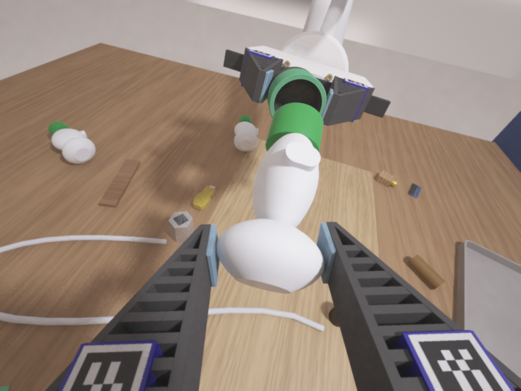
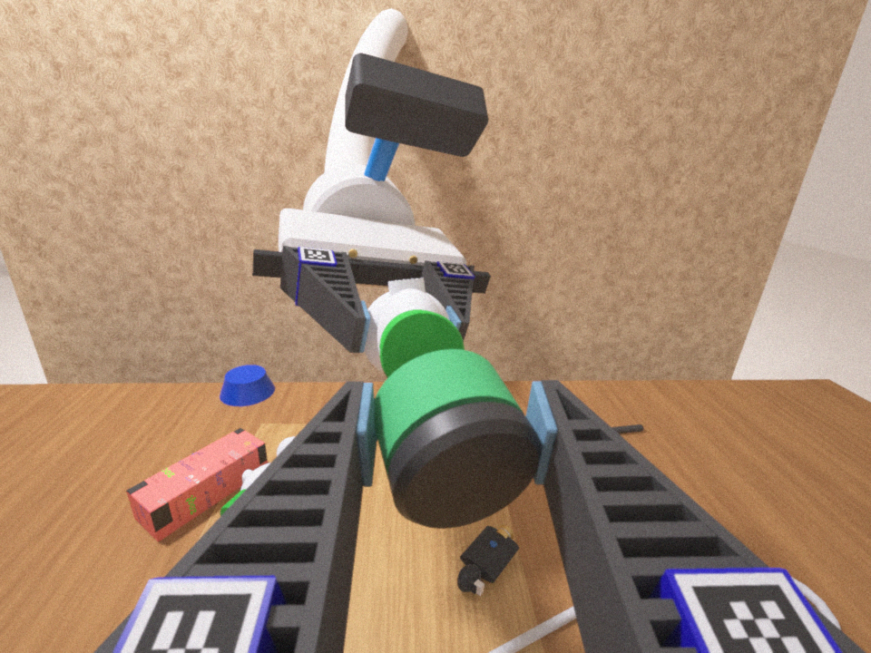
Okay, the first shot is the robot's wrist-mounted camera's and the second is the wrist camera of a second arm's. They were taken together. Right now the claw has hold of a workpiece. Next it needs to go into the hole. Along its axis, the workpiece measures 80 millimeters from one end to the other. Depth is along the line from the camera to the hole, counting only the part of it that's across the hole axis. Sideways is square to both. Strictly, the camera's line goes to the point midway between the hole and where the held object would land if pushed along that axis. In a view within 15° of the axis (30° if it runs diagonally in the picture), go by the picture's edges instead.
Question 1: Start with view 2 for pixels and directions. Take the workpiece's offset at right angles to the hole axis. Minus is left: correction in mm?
-1.9 mm

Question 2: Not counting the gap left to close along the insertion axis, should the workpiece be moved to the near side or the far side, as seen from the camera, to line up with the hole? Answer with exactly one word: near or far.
near

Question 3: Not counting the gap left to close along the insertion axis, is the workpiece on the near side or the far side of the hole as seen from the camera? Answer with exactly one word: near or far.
far

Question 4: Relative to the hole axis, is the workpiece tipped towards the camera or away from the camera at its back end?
Away
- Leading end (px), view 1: [297, 121]
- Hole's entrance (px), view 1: [297, 104]
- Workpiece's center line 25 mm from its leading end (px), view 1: [289, 162]
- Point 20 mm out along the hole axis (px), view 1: [304, 116]
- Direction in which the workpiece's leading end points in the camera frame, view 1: [0.23, -0.87, 0.44]
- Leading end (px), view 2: [423, 354]
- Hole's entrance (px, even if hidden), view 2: [437, 401]
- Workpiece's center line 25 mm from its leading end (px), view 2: [415, 344]
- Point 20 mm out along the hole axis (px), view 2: [415, 352]
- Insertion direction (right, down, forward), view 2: [0.30, 0.54, -0.79]
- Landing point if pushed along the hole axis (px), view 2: [447, 406]
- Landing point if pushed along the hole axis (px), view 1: [291, 108]
